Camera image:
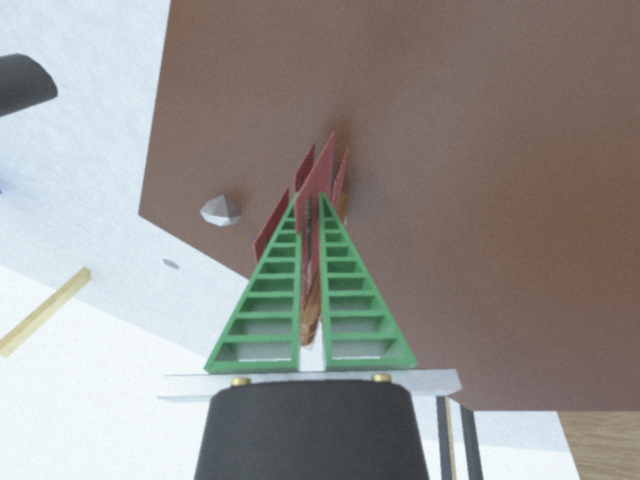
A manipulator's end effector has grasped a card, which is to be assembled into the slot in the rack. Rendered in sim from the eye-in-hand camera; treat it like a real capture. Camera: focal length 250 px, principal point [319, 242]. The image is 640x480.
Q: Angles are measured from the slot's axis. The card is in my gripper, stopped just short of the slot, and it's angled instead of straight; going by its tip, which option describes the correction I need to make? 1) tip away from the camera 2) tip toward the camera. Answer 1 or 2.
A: 2
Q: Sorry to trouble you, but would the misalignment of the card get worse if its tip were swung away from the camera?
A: Yes
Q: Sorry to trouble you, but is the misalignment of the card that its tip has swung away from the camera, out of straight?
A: Yes
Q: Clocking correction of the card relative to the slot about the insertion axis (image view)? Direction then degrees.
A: CCW 3 deg
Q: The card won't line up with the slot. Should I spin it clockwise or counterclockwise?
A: Spin it 3° counterclockwise.
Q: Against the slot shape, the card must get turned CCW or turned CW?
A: CCW
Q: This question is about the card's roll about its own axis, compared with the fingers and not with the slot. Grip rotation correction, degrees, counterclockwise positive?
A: +19°
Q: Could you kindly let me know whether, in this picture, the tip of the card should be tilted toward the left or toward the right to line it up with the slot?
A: The tip should be tilted toward the left.
